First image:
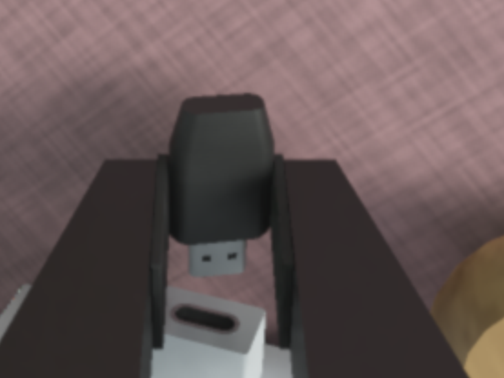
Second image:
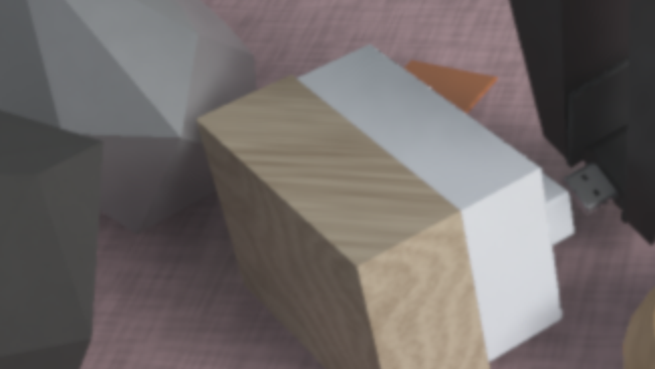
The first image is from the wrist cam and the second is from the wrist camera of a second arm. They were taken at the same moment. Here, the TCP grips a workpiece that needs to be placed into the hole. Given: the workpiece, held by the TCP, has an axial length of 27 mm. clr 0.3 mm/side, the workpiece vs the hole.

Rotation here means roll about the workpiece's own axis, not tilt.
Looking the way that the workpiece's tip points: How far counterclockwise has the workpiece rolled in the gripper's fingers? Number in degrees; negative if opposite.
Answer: 10
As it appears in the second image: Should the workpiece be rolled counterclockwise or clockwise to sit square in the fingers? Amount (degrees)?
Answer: 10° counterclockwise
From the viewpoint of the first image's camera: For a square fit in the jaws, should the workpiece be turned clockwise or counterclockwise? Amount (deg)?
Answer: 10° clockwise
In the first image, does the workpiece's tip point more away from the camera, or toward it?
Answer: Away
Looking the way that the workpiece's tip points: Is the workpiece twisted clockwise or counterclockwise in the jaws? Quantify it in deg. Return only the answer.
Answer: 10° counterclockwise
